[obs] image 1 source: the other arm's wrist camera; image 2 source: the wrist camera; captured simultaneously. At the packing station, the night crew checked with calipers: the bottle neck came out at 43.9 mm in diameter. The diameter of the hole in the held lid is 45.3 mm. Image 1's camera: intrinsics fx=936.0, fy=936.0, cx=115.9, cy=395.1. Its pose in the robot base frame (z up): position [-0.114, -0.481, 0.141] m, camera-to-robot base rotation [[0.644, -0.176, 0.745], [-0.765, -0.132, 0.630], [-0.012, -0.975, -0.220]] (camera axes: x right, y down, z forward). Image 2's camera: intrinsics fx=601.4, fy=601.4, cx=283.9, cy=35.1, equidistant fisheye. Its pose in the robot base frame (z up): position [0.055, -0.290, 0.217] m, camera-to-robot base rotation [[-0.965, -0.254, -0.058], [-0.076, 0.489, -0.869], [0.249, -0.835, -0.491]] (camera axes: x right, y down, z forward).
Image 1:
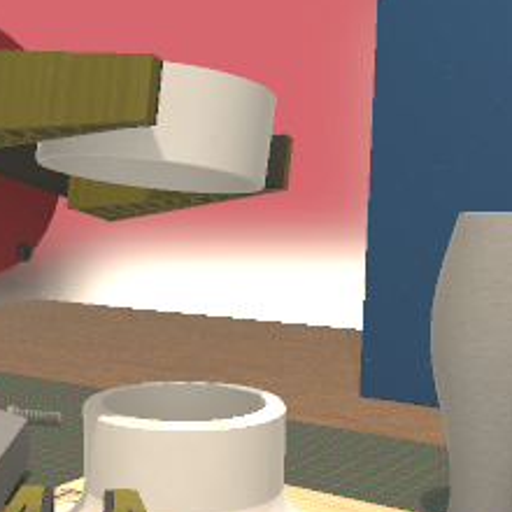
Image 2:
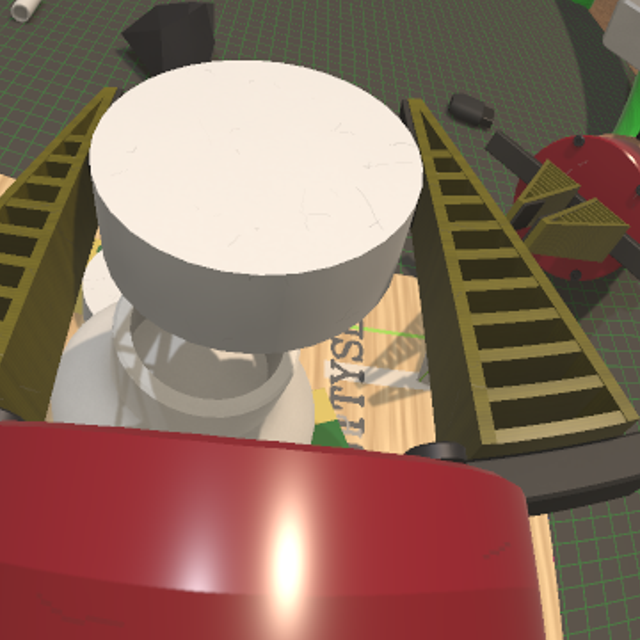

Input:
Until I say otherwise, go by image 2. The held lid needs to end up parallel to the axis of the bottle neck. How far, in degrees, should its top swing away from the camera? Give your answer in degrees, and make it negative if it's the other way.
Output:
-1
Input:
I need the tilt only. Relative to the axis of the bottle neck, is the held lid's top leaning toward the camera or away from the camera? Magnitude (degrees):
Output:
1° away
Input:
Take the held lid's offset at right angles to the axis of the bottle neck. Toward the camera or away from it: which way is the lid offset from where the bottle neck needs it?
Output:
Toward
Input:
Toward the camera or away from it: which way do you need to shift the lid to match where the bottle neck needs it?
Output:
Away
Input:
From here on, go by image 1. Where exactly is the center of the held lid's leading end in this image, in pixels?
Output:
x=149, y=175
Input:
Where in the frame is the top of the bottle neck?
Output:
x=183, y=401
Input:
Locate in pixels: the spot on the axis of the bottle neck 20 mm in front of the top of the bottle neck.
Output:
x=183, y=309
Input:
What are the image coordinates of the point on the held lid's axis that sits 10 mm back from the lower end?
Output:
x=155, y=127
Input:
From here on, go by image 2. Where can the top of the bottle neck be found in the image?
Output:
x=208, y=330
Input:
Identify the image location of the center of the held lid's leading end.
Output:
x=251, y=229
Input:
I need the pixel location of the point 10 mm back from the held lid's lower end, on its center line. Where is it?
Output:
x=254, y=185
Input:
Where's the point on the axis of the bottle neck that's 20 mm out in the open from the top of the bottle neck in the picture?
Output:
x=224, y=282
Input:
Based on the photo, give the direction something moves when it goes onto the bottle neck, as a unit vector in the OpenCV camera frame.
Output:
[-0.25, 0.83, 0.49]
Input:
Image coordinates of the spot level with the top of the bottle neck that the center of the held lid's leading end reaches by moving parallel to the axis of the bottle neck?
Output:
x=205, y=361
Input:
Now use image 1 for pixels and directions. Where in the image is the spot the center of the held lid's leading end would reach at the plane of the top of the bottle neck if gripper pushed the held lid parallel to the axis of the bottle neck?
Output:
x=150, y=396
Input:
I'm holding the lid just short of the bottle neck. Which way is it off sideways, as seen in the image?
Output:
Left.
